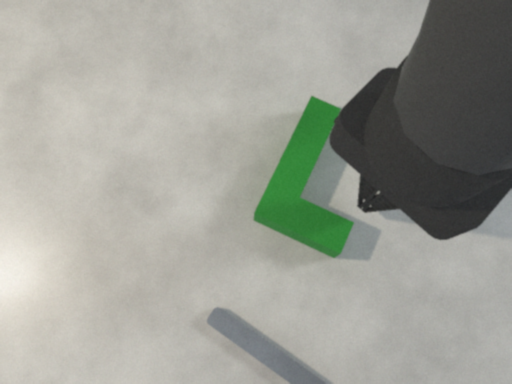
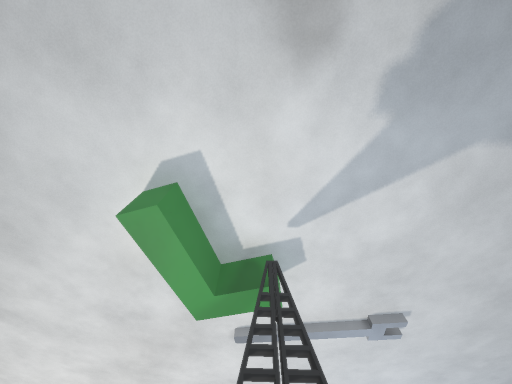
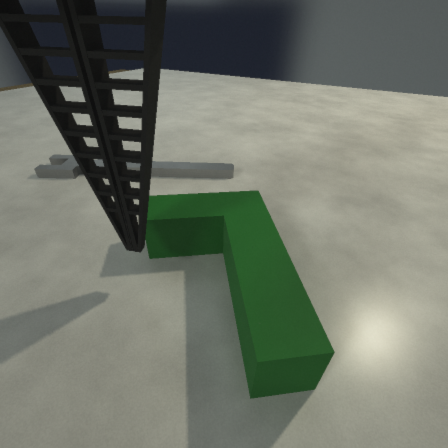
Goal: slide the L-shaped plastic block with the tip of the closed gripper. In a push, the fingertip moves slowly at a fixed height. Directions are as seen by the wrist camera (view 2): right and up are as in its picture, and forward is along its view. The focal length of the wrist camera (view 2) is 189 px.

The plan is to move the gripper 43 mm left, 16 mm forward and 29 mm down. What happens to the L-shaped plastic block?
It slides, and turns clockwise by about 5° (seen from above).
